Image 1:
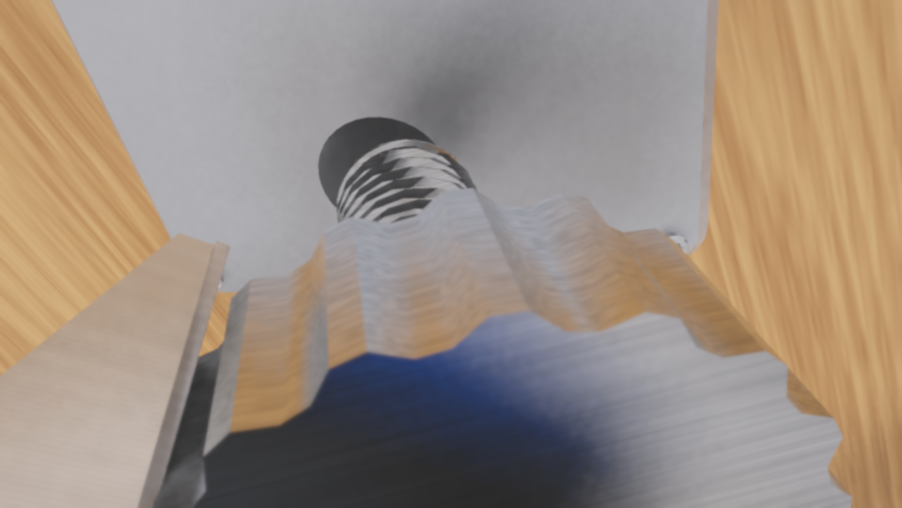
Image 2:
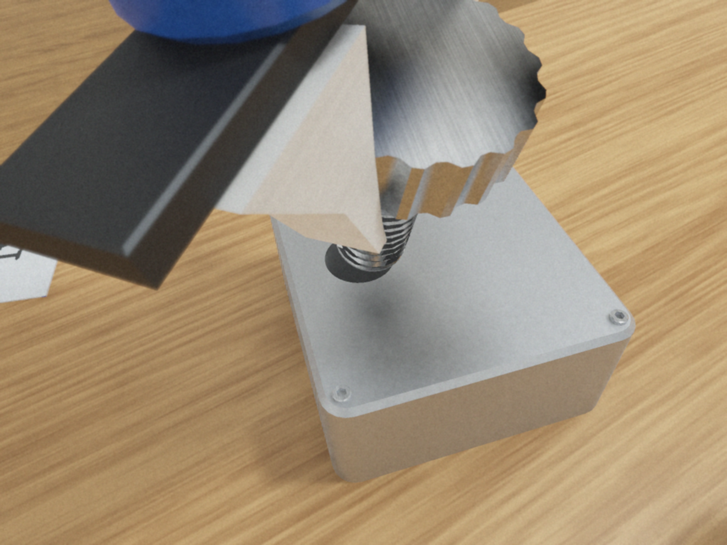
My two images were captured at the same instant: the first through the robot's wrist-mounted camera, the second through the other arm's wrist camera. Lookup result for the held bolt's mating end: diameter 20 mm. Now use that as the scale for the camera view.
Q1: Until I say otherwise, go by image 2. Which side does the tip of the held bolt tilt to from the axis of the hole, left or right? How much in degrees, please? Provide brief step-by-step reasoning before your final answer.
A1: Tip at (370, 241)
50 mm back along its center line: (403, 113)
If it were straight, that would be at (361, 72)
The difference has a component of 37.2 px right
At about 4.86 px/mm, that's 37.2 / 4.86 = 7.7 mm
Its tail end leans asin(7.7 / 50) = 9° that way, so its tip points left
Final answer: Left, 9°

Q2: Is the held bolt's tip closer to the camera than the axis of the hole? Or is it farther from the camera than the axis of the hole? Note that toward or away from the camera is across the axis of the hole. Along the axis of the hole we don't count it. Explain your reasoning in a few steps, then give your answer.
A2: Image 2: tip at (370, 241), hole at (359, 256)
Image 1: tip at (405, 202), hole at (383, 177)
Let g be the gap along the axis, d the offset away from image 2's camera, and s the offset to the right in image 2
s ≈ 3.3 mm
In image 2 it looks 4.0 mm out along the axis: 0.7 g + 0.71 d - 0.01 s = 4.0
In image 1 it looks 4.1 mm across the axis (right is positive): -0.96 d - 0.27 s = 4.1
Solving: g = 11.0 mm, d = -5.2 mm
Final answer: Closer

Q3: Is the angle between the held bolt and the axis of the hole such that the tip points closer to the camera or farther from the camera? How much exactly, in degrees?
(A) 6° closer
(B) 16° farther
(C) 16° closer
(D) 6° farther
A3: B

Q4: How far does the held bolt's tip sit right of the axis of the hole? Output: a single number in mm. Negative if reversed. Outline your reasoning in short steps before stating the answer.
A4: Tip at (370, 241), hole at (359, 256)
Gap along the axis ≈ 10.9 mm
Pushed straight in, it lands at (371, 268)
Its miss has a component of 11.2 px right
Scale that way ≈ 3.38 px/mm
Offset = 11.2 / 3.38 = 3.3 mm
Final answer: 3.3
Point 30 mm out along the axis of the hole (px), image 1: (339, 304)
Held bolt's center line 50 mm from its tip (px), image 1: (474, 464)
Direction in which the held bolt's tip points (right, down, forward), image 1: [-0.17, -0.50, 0.85]
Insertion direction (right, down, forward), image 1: [0.11, -0.61, 0.78]
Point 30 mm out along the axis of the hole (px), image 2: (353, 176)
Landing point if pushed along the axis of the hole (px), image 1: (417, 163)

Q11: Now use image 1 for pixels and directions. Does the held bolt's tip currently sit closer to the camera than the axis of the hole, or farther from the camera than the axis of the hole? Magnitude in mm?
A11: Closer, 4.5 mm

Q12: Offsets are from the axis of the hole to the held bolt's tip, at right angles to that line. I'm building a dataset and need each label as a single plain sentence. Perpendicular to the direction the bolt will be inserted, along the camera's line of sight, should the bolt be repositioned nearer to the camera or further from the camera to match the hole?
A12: It should be repositioned further from the camera.
